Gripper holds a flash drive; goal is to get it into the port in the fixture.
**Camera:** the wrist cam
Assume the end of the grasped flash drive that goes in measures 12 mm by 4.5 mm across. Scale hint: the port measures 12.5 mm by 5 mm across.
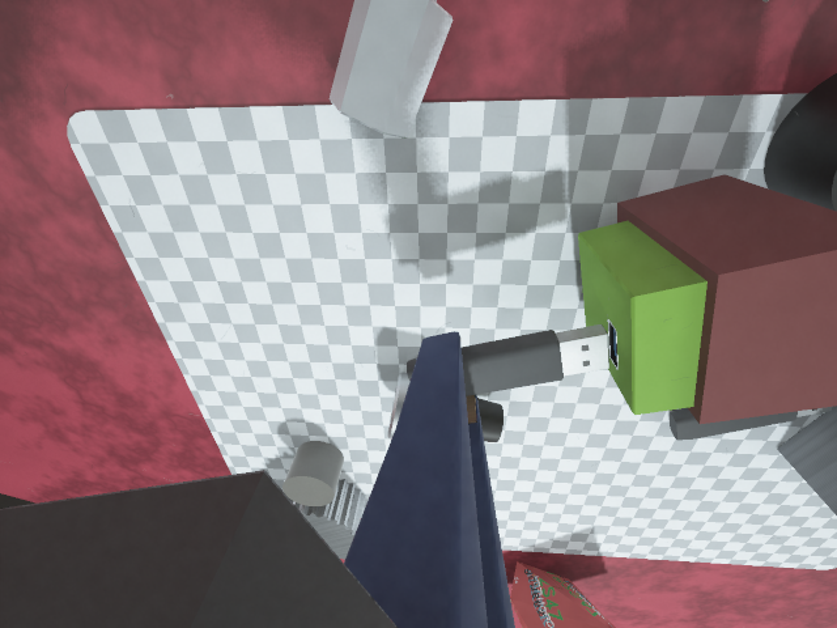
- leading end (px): (605, 346)
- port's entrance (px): (613, 344)
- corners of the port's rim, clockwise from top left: (608, 320), (616, 331), (617, 368), (610, 356)
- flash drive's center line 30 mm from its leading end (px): (492, 367)
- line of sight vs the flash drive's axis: 76.6°
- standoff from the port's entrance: 1.8 mm
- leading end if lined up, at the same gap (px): (605, 345)
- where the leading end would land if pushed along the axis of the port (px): (613, 345)
